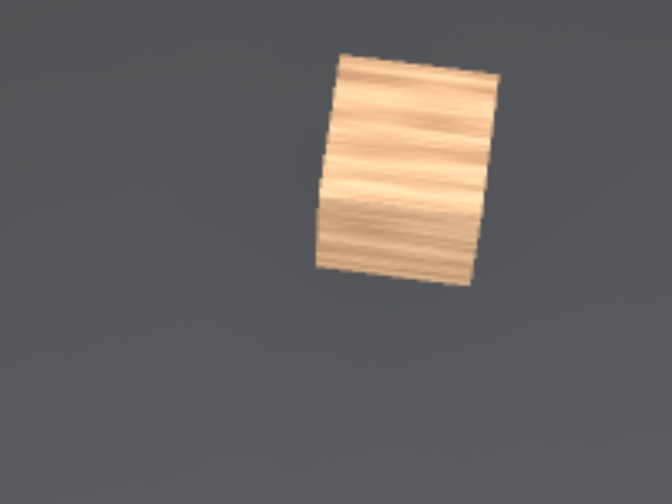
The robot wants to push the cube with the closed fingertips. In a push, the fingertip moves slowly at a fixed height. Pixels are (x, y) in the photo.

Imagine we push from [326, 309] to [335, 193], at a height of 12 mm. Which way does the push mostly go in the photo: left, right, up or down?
up

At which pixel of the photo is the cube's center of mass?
[405, 172]

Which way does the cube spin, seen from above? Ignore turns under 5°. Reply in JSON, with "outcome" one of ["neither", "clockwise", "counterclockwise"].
{"outcome": "clockwise"}
